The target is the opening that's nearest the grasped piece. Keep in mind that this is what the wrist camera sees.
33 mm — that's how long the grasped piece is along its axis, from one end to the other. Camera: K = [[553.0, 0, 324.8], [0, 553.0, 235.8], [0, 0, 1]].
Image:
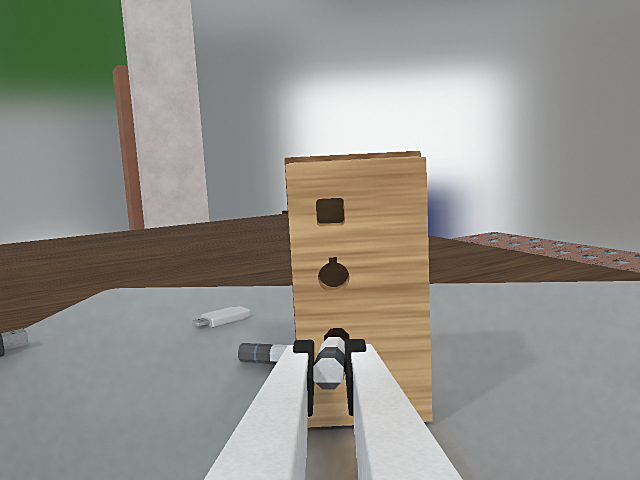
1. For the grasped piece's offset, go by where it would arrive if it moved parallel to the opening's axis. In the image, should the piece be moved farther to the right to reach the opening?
Yes

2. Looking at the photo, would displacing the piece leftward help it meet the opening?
No

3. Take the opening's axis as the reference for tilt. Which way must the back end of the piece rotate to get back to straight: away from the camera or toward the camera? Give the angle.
Away from the camera, 10°

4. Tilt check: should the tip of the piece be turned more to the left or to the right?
left
